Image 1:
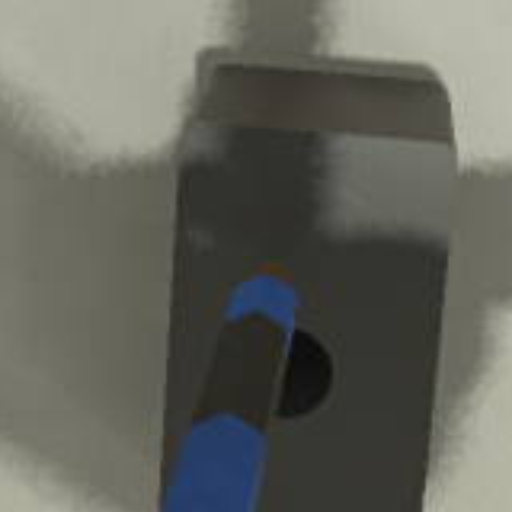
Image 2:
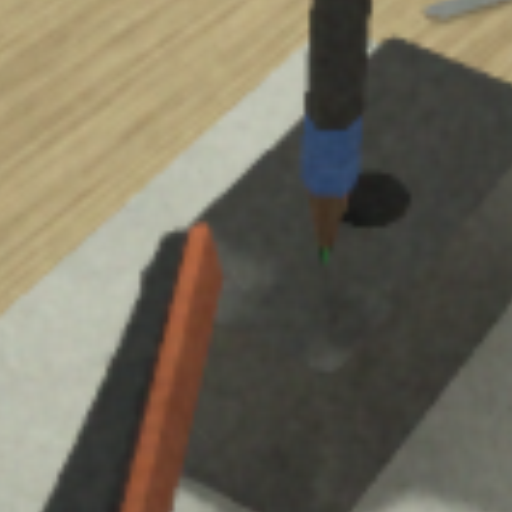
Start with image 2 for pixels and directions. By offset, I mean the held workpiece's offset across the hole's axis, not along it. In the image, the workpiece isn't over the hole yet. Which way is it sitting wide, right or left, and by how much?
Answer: Left, 6.9 mm
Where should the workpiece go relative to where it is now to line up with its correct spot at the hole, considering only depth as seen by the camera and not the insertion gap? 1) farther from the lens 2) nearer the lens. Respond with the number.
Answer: 1
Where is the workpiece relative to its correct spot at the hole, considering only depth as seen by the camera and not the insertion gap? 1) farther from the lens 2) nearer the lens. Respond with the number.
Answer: 2
